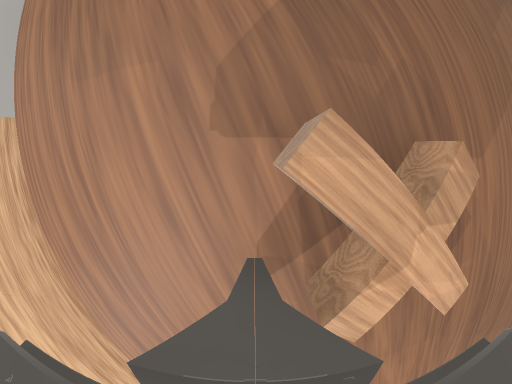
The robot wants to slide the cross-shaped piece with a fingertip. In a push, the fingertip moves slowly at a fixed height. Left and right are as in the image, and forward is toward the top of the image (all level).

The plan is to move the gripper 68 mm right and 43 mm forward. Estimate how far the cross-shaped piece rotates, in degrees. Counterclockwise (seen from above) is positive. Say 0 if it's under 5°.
-34

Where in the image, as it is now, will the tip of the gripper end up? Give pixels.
[403, 177]

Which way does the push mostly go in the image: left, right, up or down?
right

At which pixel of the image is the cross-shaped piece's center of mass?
[397, 236]
